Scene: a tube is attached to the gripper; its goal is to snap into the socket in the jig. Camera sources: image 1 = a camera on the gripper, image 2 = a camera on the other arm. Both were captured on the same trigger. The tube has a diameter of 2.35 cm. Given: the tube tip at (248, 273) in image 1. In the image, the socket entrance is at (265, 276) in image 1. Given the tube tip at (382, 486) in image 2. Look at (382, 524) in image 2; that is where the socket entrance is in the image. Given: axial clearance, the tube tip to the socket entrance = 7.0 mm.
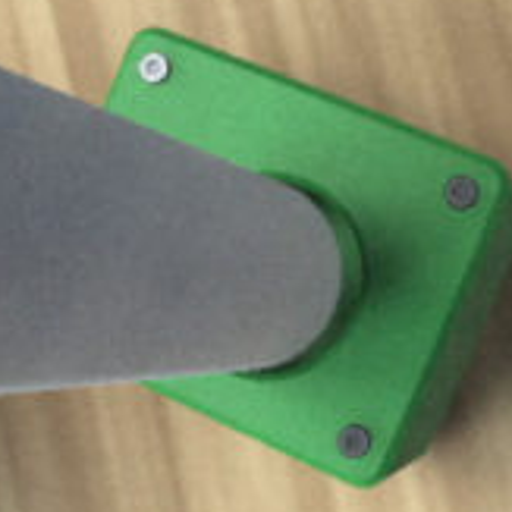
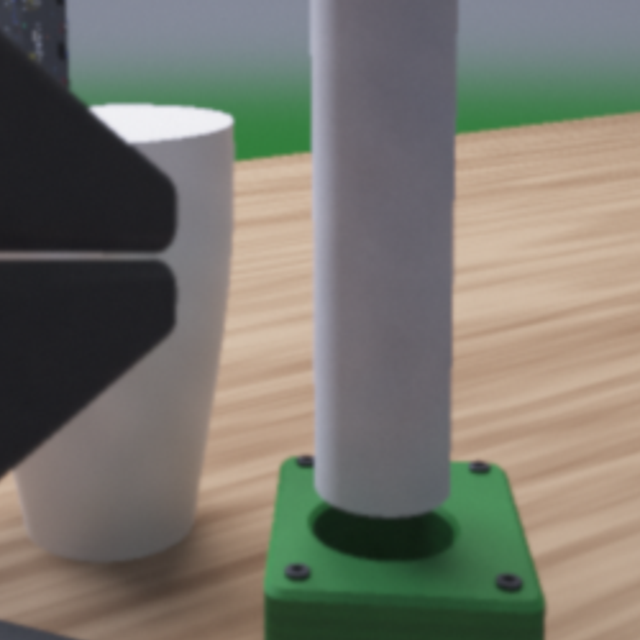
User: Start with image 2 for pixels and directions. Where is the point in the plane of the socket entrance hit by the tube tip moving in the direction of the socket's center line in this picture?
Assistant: (381, 523)
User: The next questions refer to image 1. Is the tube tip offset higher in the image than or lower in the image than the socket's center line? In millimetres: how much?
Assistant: 0.1 mm higher
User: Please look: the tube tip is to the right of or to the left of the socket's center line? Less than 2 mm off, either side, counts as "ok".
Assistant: ok
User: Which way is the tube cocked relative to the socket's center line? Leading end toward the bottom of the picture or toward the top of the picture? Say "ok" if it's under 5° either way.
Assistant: ok
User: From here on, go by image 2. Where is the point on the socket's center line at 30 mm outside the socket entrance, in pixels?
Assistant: (384, 362)
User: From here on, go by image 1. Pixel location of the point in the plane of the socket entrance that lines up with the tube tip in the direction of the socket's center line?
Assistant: (261, 275)
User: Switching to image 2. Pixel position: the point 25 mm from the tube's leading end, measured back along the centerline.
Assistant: (382, 350)
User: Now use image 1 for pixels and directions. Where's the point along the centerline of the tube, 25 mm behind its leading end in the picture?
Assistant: (192, 265)
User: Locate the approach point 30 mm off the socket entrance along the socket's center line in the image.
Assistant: (202, 265)
